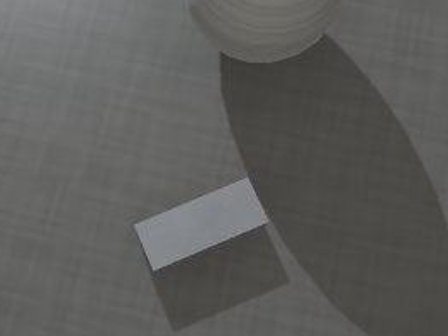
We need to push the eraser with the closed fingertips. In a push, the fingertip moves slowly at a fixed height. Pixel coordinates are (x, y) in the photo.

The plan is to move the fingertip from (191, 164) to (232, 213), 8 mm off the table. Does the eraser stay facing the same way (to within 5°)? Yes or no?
No
